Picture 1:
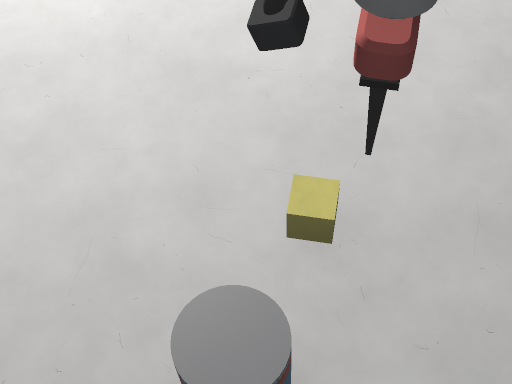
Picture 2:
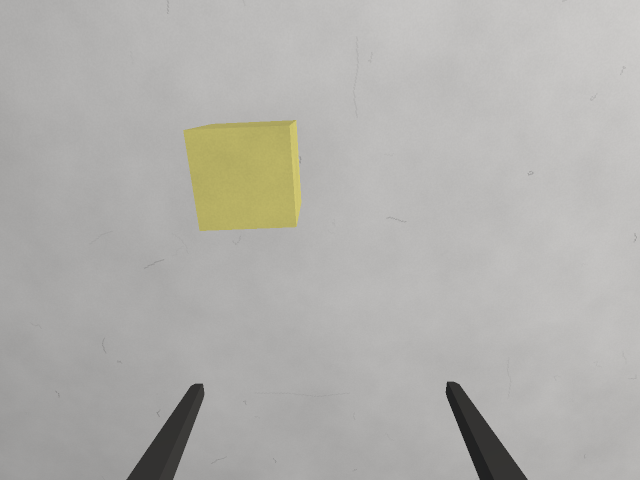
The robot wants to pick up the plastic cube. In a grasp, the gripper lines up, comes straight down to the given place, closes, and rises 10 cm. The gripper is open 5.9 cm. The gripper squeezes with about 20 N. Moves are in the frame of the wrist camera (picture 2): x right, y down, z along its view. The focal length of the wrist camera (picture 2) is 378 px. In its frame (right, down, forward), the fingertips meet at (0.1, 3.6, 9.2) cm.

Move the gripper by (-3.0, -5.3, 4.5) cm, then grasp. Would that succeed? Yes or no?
No
